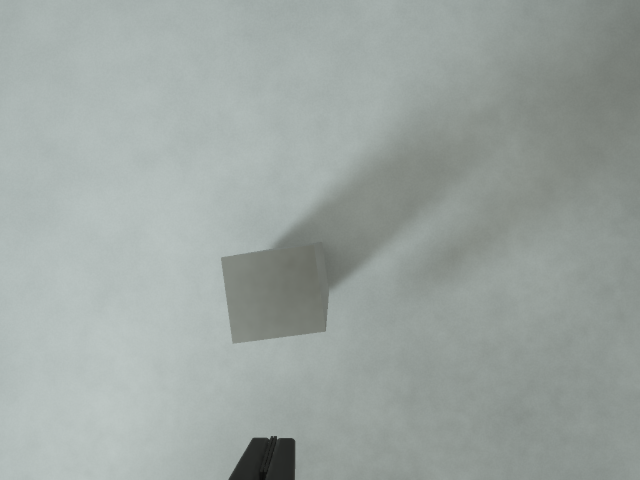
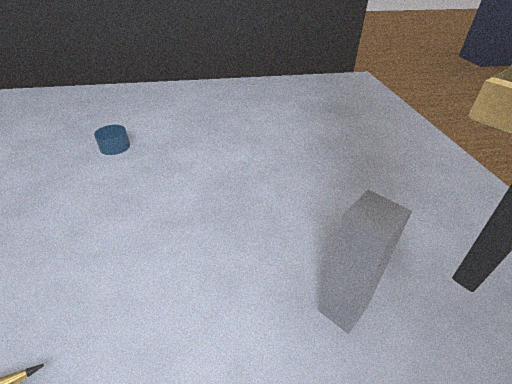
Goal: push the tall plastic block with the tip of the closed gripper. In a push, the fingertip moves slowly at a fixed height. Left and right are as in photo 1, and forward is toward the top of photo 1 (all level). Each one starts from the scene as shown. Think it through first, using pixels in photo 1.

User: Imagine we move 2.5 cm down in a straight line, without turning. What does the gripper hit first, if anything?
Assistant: Path of the gripper's tip: (273, 451) to (283, 416)
Height above the table: 8.5 cm to 6.0 cm
Nothing is in the way.
Answer: Nothing

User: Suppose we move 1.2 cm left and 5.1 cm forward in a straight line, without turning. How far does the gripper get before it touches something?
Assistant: Path of the gripper's tip: (273, 451) to (230, 268)
Height above the table: 8.5 cm to 8.5 cm
After 2.8 cm, a finger hits the tall plastic block at (232, 341).
Answer: About 2.8 cm
